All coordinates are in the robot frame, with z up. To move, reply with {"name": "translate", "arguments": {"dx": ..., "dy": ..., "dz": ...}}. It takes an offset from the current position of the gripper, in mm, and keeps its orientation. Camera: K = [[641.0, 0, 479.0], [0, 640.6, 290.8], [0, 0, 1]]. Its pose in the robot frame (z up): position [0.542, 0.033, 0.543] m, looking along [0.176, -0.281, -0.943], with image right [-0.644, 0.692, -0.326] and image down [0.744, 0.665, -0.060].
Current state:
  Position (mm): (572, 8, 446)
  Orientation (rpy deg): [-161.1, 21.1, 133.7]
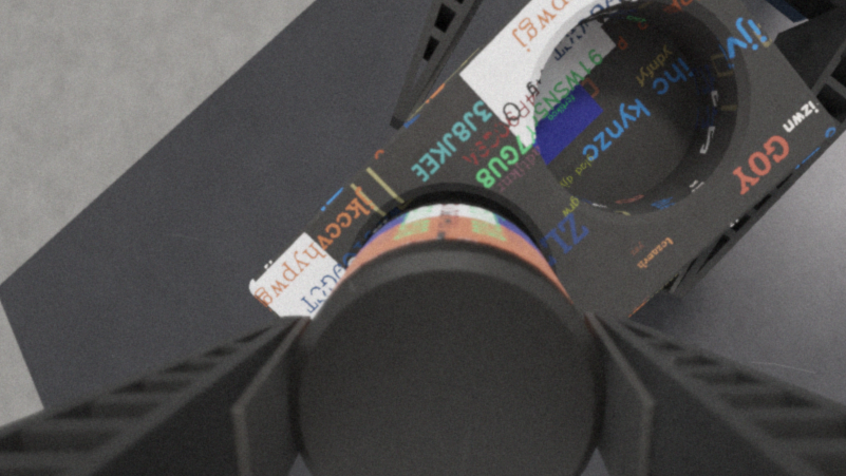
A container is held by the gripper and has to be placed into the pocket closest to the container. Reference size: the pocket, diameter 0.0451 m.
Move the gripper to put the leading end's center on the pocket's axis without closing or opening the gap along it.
{"name": "translate", "arguments": {"dx": 0, "dy": 0, "dz": 0}}
